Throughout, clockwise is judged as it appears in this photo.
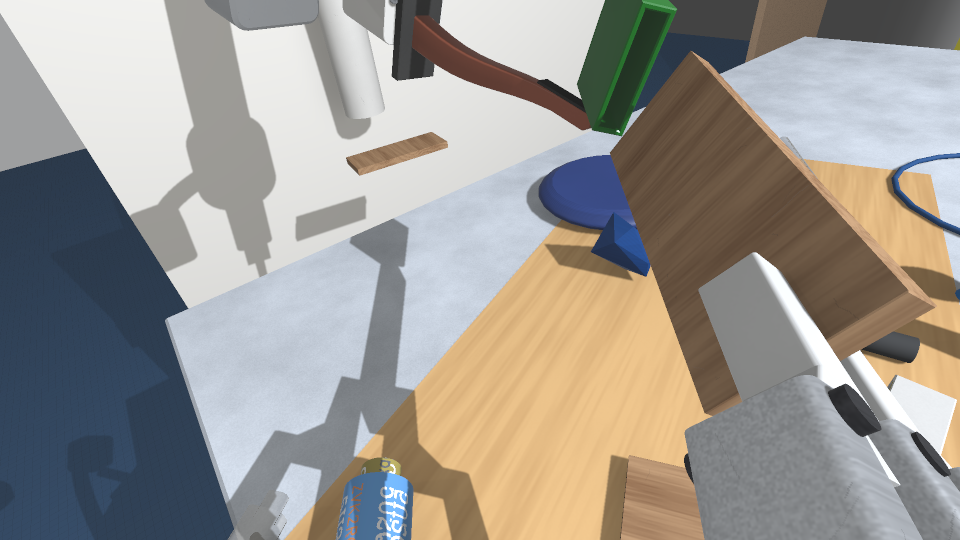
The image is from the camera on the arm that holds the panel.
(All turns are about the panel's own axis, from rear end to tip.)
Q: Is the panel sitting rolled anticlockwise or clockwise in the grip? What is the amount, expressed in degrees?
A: Anticlockwise, 8.2°

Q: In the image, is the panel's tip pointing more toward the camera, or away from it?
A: Away

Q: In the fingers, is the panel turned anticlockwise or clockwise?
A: Anticlockwise
